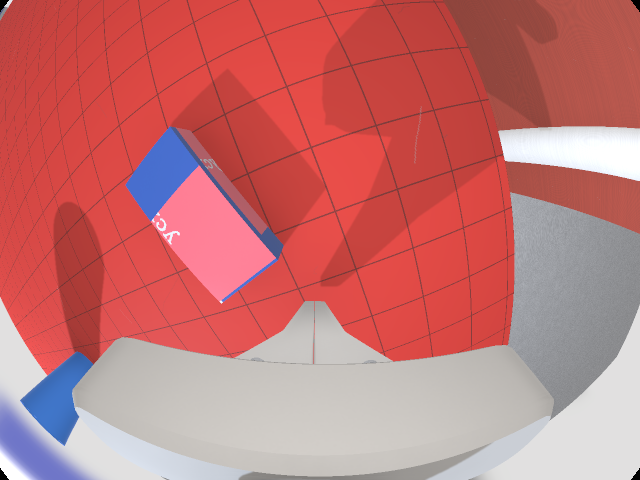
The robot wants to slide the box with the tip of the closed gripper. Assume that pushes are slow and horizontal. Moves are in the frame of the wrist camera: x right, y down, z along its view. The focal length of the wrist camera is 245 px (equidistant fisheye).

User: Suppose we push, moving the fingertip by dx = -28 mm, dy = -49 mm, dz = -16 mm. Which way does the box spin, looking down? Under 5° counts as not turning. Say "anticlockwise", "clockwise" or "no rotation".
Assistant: anticlockwise
